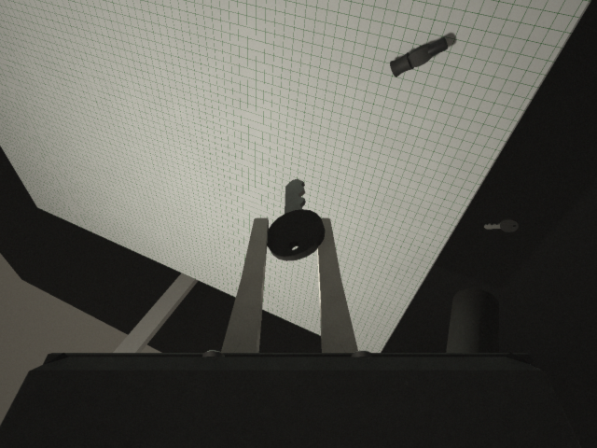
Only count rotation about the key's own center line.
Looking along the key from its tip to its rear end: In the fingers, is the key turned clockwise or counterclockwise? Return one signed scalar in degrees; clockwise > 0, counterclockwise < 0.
18

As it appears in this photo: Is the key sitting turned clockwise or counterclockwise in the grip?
Counterclockwise

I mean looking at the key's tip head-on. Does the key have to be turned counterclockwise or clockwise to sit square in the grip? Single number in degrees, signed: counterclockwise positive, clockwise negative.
18
